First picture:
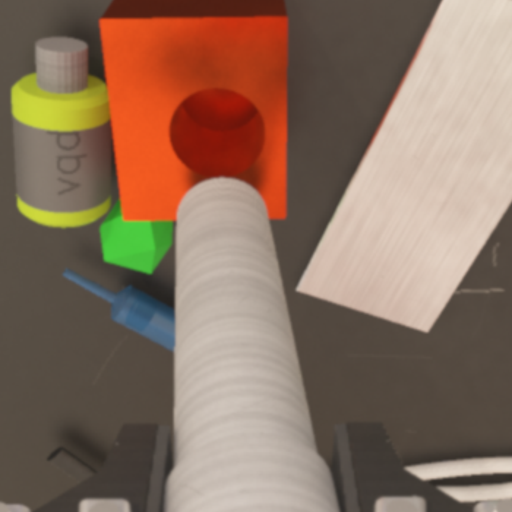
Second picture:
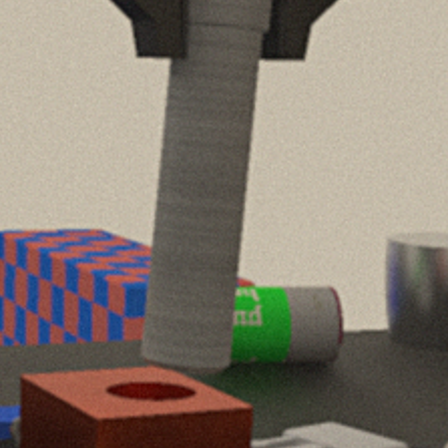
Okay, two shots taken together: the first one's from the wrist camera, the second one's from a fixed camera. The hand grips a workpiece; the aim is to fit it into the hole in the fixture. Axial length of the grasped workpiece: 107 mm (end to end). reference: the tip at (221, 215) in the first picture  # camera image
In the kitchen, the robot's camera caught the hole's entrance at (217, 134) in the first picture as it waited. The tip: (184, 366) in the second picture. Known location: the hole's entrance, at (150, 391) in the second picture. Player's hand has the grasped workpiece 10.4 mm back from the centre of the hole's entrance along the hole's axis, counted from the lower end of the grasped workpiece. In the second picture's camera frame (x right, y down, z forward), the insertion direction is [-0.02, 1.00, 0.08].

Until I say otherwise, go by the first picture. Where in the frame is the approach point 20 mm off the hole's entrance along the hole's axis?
(214, 167)
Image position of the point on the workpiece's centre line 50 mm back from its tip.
(233, 333)
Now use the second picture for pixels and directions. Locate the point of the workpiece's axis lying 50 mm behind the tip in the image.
(202, 179)
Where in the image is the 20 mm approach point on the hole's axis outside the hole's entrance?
(152, 319)
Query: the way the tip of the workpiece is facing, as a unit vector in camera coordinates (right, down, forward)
[-0.09, 0.99, 0.05]
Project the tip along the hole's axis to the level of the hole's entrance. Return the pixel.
(183, 405)
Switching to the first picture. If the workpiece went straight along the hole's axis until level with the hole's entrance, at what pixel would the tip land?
(223, 196)
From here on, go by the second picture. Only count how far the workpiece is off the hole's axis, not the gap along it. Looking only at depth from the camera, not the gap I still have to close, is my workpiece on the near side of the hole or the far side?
It's on the near side.
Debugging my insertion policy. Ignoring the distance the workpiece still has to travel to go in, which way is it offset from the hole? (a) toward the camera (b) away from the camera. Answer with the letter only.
a
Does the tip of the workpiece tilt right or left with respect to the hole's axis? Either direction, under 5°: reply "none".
none
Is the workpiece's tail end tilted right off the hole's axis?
yes
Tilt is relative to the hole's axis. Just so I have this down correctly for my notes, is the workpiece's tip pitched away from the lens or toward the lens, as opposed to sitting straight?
Toward
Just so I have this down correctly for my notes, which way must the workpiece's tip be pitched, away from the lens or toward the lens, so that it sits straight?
Away
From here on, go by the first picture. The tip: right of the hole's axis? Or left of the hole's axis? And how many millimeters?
right, 2.8 mm
